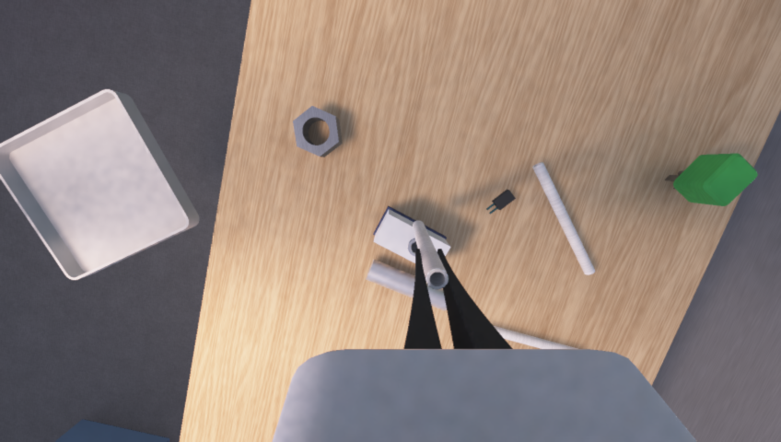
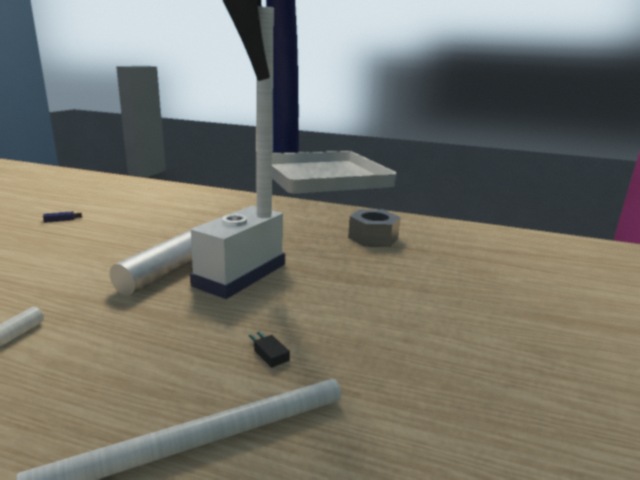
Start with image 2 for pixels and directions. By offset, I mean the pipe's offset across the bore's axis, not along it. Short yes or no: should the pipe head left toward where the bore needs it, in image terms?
Yes
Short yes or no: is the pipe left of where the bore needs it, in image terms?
No
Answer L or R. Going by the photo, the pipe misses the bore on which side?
R
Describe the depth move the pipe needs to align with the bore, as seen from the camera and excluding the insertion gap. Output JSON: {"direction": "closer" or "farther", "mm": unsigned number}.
{"direction": "farther", "mm": 4.3}
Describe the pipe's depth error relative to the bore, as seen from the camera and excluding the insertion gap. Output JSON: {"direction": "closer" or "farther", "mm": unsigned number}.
{"direction": "closer", "mm": 4.3}
